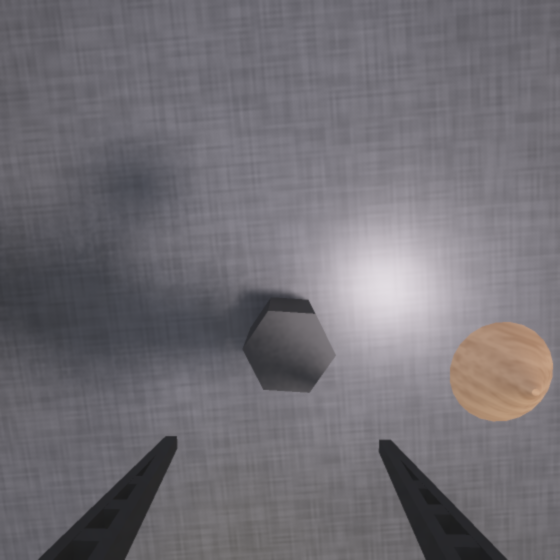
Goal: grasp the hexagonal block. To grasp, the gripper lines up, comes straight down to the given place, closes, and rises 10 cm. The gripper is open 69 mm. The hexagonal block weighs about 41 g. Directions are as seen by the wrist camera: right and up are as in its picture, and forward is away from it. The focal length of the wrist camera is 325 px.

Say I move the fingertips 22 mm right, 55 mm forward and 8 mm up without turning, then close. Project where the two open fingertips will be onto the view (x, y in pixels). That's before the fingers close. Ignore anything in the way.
[254, 372] and [389, 374]

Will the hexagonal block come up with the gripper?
No
